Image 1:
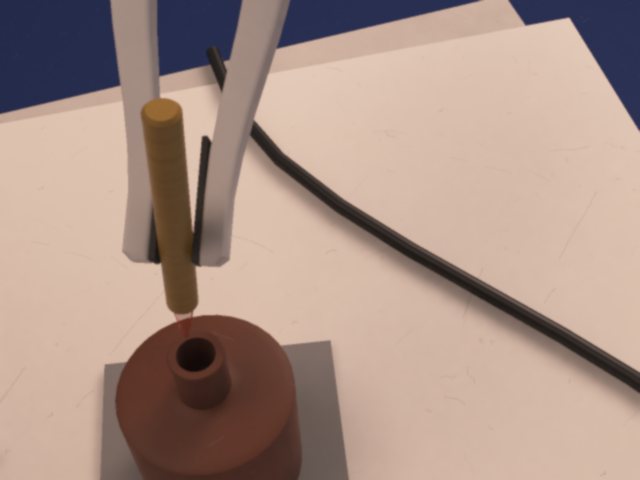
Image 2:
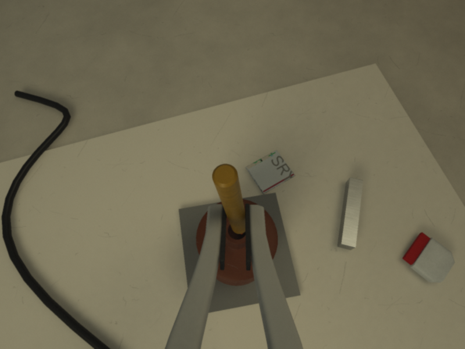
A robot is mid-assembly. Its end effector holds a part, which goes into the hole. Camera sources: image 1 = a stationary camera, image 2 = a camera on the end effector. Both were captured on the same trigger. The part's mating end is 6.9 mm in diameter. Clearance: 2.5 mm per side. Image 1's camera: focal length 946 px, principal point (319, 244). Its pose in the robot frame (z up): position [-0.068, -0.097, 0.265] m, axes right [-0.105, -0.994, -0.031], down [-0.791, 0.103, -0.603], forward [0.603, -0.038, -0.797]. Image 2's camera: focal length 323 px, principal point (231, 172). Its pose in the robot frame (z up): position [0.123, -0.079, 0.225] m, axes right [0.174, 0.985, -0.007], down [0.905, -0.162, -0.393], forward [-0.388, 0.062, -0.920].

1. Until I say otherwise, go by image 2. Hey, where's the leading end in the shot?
(241, 233)
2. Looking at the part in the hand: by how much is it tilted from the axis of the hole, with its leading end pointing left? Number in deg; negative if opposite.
-4.9
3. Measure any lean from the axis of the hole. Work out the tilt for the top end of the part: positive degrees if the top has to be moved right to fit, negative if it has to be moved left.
+4.9°
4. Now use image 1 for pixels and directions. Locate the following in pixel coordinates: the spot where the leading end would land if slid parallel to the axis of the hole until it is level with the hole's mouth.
(188, 345)
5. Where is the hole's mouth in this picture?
(195, 354)
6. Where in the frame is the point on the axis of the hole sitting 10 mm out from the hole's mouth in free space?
(191, 336)
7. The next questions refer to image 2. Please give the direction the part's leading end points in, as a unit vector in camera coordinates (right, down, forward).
[0.09, 0.39, 0.92]
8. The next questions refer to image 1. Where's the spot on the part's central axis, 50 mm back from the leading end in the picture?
(174, 230)
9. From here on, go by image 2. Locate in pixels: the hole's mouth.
(237, 230)
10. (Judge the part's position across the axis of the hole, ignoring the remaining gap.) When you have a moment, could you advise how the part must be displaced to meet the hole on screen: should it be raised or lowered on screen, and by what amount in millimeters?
Raised, 3 mm
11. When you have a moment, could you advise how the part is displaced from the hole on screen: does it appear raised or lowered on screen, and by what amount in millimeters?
Lowered, 3 mm
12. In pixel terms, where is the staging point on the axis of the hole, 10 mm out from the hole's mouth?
(237, 226)
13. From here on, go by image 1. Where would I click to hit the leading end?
(186, 335)
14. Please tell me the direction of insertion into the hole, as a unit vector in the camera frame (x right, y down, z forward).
[0.03, 0.60, 0.80]
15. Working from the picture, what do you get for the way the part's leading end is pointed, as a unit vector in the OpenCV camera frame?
[-0.05, 0.60, 0.80]
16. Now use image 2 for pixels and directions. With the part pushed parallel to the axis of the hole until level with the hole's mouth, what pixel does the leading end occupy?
(241, 235)
